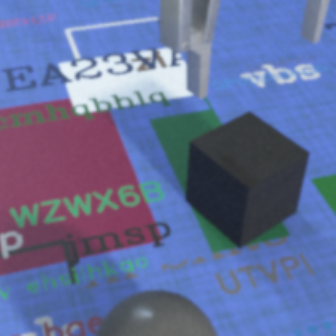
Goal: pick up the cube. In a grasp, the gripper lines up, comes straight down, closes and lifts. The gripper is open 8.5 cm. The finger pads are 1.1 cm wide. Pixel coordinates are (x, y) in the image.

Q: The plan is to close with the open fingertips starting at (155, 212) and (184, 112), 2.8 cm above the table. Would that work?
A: No.
